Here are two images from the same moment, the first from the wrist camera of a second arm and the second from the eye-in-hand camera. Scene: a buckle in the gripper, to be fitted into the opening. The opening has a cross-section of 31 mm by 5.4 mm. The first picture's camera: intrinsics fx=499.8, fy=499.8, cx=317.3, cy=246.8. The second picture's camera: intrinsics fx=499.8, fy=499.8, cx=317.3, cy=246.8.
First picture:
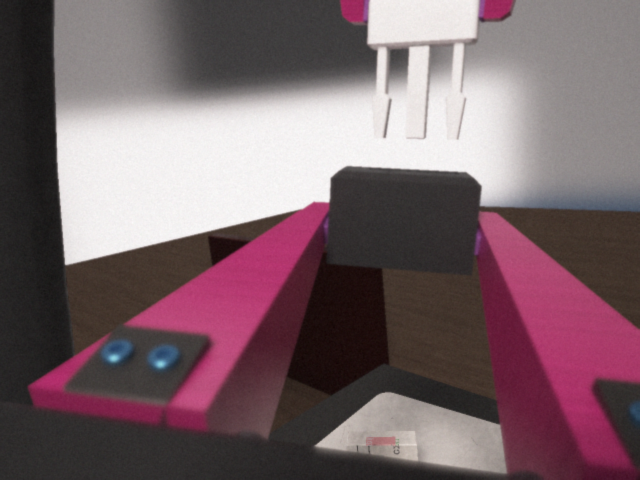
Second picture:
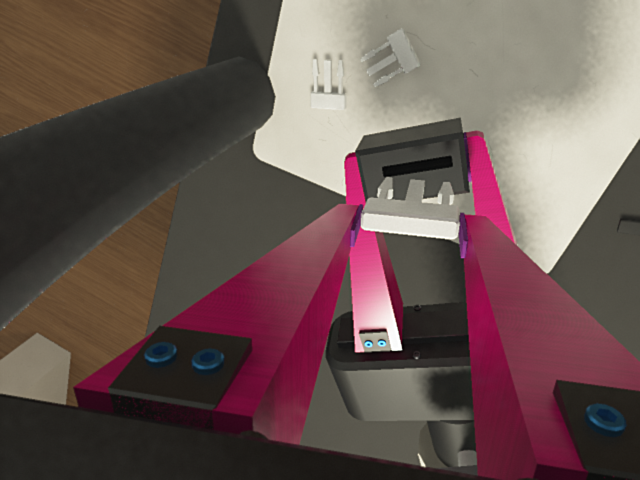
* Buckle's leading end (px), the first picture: [415, 139]
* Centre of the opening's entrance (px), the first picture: [412, 170]
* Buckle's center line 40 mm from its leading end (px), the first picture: [423, 8]
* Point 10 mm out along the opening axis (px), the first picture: [415, 141]
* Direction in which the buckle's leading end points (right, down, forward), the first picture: [-0.01, 0.97, 0.23]
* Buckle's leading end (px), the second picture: [417, 184]
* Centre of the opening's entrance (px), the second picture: [416, 166]
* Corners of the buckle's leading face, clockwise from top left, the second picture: [385, 176], [450, 182], [449, 193], [385, 187]
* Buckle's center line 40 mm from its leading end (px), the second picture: [409, 221]
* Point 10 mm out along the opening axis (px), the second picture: [415, 173]
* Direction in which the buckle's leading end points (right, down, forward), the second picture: [0.24, -0.44, 0.87]
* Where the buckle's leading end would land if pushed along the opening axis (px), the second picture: [418, 176]
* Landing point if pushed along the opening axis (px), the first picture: [412, 172]
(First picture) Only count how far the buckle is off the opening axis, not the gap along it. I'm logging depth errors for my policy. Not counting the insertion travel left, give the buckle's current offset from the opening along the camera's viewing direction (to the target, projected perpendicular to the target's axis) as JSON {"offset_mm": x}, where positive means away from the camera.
{"offset_mm": -4.8}
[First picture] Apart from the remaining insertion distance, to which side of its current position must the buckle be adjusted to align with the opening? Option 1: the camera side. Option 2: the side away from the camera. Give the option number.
2
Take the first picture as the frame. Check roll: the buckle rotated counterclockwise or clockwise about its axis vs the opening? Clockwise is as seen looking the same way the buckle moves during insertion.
Clockwise
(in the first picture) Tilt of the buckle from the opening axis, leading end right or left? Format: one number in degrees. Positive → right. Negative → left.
1
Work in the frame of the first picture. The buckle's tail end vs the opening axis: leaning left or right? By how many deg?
Left, 1°
